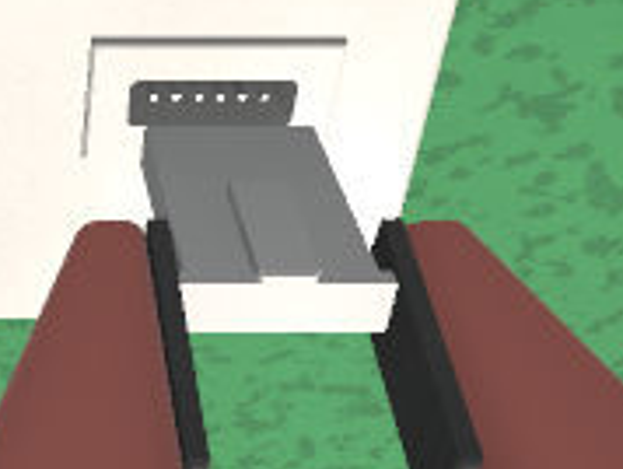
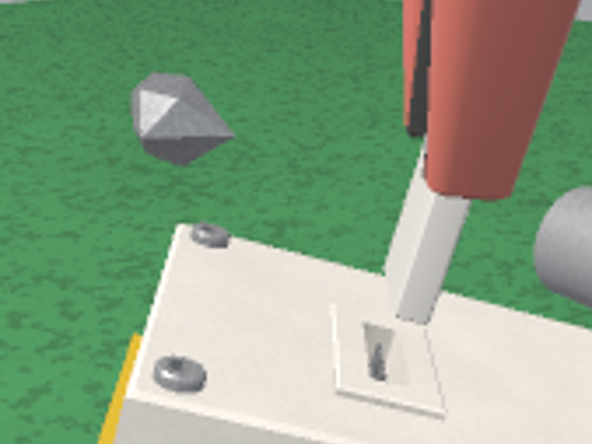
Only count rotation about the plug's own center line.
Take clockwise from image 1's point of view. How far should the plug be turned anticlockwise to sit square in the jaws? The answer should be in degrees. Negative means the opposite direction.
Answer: 0.0
